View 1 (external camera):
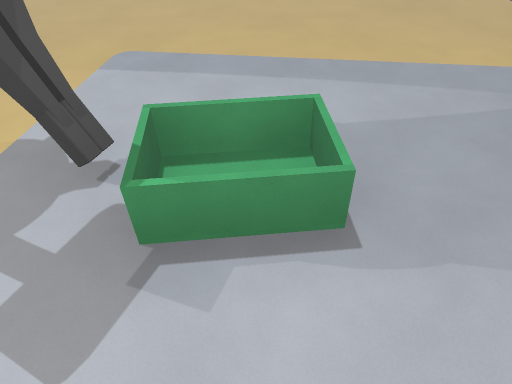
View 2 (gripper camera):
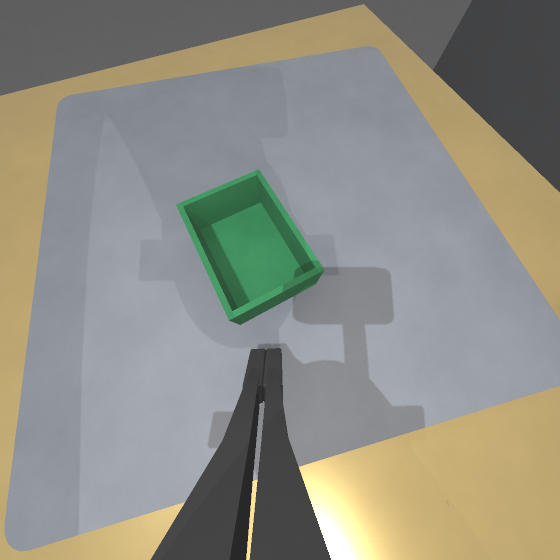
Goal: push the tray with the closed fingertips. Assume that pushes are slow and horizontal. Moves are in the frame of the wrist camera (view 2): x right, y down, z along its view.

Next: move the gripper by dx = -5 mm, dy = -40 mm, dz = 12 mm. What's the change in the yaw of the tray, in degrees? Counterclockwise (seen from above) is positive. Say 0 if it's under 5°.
0
